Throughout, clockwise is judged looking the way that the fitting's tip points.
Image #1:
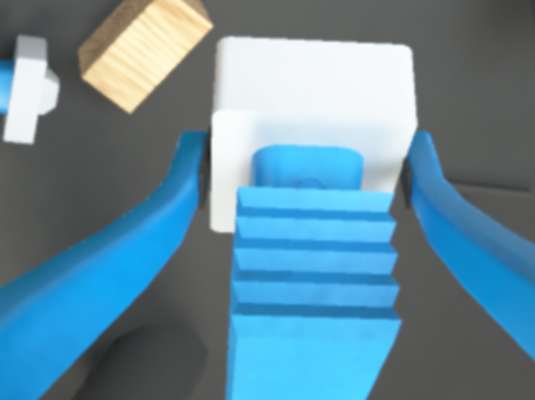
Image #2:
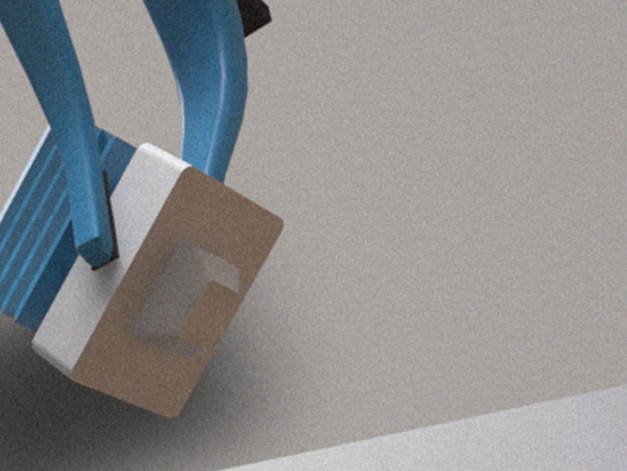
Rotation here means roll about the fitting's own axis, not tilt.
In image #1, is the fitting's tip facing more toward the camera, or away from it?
away
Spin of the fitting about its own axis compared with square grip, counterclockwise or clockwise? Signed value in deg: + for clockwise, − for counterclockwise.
5
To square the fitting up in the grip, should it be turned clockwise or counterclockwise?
counterclockwise
